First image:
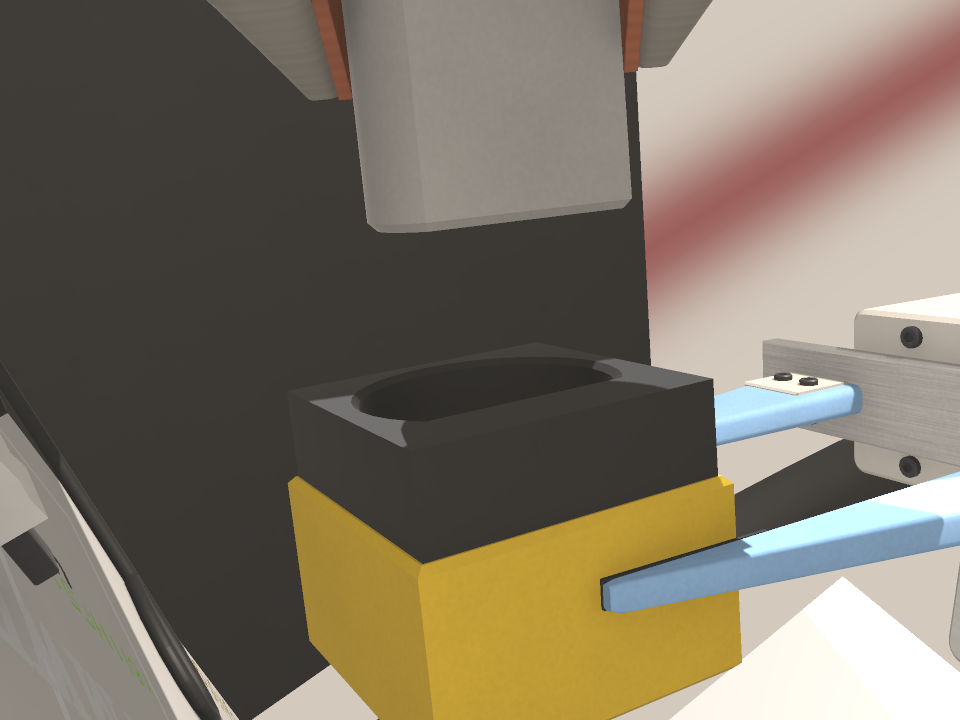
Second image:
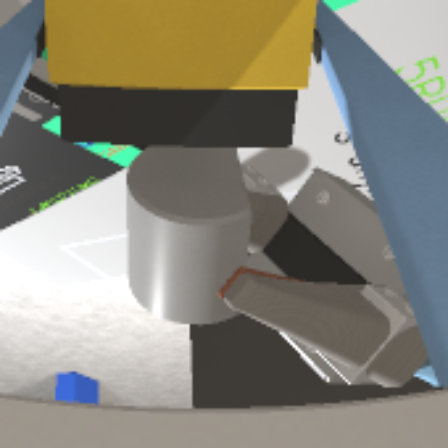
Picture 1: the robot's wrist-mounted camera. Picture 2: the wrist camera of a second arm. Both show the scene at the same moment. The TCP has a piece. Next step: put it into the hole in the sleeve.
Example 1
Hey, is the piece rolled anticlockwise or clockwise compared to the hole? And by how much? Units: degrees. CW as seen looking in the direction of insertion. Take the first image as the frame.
Clockwise, 5 deg
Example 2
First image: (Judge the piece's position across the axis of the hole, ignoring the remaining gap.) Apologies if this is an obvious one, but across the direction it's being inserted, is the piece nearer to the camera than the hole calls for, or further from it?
nearer
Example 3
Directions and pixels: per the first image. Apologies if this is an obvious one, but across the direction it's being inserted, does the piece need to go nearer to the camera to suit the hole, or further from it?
further
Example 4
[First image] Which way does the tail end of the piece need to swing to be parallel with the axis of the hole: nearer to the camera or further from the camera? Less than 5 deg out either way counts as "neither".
neither
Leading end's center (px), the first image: [499, 218]
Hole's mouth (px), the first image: [486, 385]
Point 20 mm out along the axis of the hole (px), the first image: [473, 252]
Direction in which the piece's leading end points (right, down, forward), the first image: [0.09, 0.98, 0.19]
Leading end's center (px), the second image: [201, 173]
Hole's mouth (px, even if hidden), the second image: [178, 87]
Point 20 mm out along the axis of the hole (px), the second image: [176, 155]
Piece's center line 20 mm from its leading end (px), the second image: [197, 229]
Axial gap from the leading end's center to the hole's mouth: 24.8 mm
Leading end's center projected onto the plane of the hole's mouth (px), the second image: [205, 91]
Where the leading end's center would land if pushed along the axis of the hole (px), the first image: [515, 389]
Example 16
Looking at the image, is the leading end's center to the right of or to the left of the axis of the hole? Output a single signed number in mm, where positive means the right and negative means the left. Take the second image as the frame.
6.3
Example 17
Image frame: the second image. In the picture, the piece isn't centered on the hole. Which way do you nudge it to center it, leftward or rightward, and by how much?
Leftward, 6.3 mm
